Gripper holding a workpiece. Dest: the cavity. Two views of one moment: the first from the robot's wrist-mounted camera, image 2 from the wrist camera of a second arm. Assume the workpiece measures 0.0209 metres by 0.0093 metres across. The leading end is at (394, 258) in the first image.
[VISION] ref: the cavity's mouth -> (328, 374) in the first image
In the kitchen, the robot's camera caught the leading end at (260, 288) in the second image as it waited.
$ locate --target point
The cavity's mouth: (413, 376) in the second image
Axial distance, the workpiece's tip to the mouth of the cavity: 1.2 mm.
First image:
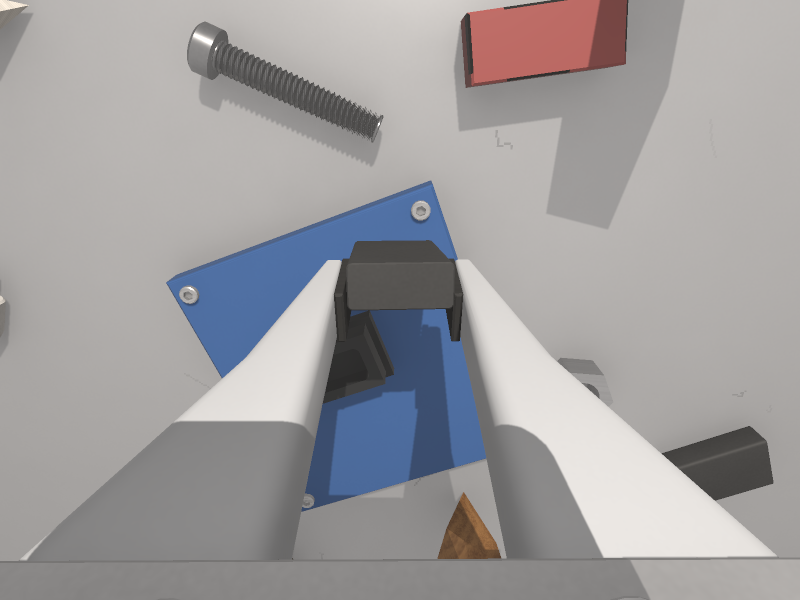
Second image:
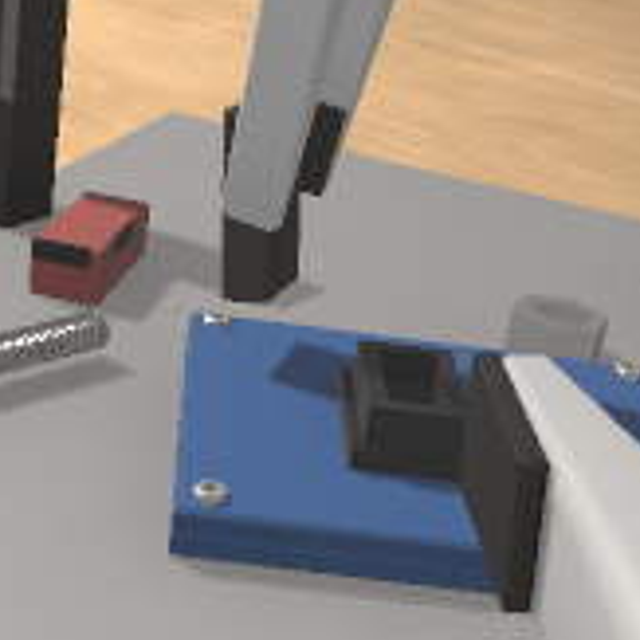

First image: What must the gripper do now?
Tilt the workpiece's tail end 8 deg farther from the camera, pivoting on its leading end. Twist it 20 deg counterclockwise, as seen from its tail end. Shift the workpiece 12 mm left and 39 mm farther from the camera. Then slide it straight in.

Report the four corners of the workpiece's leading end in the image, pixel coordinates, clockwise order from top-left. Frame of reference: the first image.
(354, 240), (433, 240), (433, 274), (355, 276)

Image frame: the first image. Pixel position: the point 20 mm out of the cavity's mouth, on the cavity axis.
(318, 415)

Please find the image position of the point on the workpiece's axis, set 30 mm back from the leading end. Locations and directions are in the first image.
(399, 280)

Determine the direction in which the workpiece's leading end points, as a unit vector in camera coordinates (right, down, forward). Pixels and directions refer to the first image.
[-0.05, -0.24, 0.97]

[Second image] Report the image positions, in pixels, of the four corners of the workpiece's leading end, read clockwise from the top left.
(219, 300), (255, 273), (299, 277), (265, 305)

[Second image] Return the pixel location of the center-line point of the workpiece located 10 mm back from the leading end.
(261, 238)

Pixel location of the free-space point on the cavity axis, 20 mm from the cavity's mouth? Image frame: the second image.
(435, 271)

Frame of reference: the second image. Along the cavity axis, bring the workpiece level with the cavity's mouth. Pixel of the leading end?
(259, 294)

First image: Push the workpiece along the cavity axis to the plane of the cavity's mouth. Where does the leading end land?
(394, 256)

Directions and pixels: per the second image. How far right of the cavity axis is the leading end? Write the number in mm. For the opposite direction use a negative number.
-31

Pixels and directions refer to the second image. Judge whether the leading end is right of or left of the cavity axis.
Left
